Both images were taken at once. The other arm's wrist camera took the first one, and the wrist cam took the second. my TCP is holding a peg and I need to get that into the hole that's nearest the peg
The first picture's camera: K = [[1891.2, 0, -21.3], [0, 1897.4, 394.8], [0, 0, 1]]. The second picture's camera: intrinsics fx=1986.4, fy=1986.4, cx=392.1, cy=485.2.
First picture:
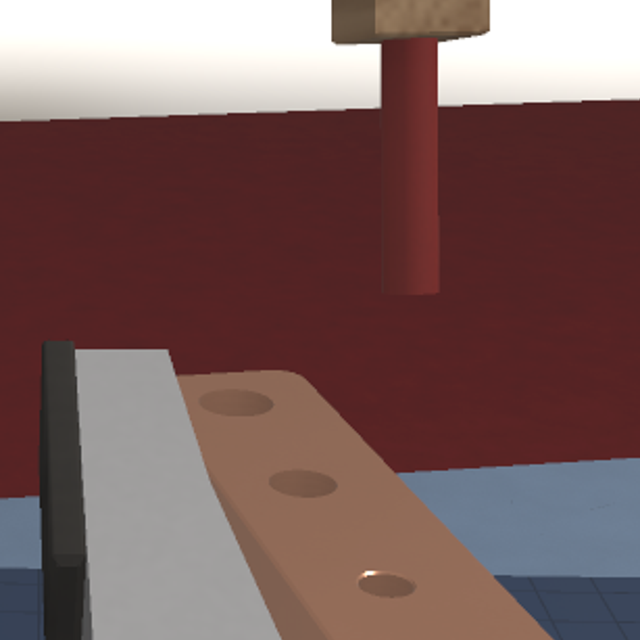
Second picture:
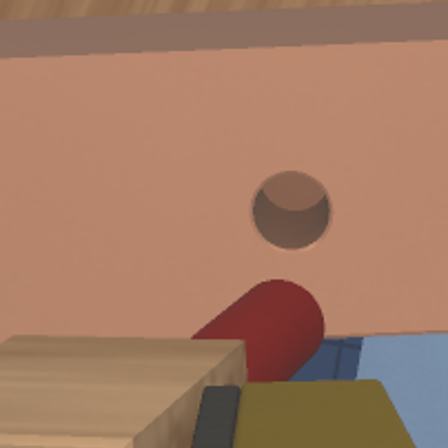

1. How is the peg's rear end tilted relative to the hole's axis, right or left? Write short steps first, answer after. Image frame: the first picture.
Tip at (410, 292)
30 mm back along its center line: (409, 81)
If it were straight, that would be at (428, 85)
The difference has a component of 19.3 px left
At about 7.3 px/mm, that's 19.3 / 7.3 = 2.6 mm
Its rear end leans asin(2.6 / 30) = 5° that way, so its tip points right
So: Left

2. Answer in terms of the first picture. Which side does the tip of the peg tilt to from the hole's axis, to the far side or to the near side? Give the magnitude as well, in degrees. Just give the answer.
14° to the near side

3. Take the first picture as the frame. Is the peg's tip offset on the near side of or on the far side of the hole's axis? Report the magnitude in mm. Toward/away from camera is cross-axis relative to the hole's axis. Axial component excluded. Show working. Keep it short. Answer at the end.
Tip at (410, 292), hole at (386, 583)
Gap along the axis ≈ 46.6 mm
Pushed straight in, it lands at (385, 583)
Its miss has a component of 0.1 px to the near side
Scale that way ≈ 2.91 px/mm
Offset = 0.1 / 2.91 = 0.0 mm
So: 0.0 mm
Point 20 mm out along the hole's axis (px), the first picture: (396, 463)
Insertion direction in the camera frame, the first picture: [0.00, 0.93, 0.36]
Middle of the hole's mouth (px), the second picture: (291, 212)
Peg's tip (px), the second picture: (280, 324)
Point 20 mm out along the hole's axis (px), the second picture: (287, 253)
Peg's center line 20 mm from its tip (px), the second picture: (209, 388)
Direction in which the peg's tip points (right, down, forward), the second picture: [0.22, -0.32, 0.92]
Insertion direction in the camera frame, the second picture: [-0.03, -0.33, 0.94]
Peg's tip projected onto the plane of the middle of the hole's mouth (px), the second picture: (291, 213)
